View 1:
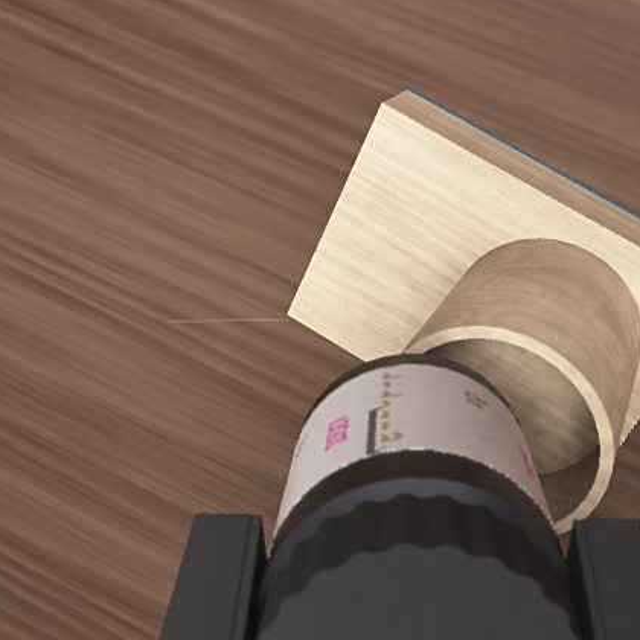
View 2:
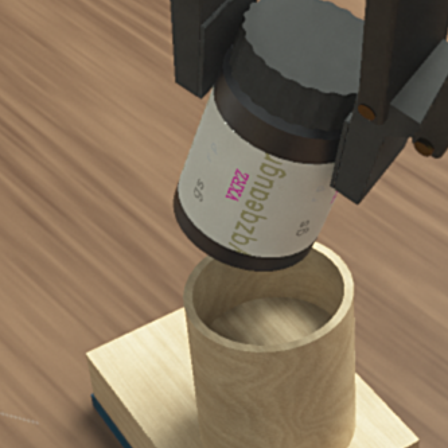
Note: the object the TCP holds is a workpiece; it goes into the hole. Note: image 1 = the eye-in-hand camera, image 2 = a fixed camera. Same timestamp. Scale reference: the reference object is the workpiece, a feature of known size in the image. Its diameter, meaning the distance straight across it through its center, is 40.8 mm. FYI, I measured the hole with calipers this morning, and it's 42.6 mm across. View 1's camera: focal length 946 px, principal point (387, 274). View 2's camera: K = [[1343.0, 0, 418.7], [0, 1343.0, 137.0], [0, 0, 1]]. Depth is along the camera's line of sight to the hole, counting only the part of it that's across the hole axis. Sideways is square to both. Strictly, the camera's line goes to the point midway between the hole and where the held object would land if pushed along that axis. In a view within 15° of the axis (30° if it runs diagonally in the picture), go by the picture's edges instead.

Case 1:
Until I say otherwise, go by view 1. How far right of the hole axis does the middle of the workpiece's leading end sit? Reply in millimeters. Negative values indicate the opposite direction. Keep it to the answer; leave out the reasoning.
-10.8

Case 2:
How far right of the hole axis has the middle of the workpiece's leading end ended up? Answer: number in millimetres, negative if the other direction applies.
-10.8

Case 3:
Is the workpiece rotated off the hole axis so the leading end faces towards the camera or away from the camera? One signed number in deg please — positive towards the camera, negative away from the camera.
-15

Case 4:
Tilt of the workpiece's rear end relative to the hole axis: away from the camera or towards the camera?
Towards

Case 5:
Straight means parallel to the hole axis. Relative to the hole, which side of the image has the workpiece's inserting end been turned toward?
Left
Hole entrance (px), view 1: (489, 439)
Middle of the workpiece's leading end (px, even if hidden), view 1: (411, 458)
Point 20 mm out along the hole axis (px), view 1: (461, 494)
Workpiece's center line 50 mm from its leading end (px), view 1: (417, 623)
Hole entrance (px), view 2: (268, 290)
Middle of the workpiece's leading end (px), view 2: (243, 221)
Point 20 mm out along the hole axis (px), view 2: (264, 236)
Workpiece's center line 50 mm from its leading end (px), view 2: (299, 86)
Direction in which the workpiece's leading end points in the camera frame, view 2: [-0.36, 0.72, 0.59]
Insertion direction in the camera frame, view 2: [-0.01, 0.80, 0.60]
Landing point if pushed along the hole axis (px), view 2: (247, 269)
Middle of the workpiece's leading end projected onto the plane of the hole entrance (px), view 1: (440, 411)
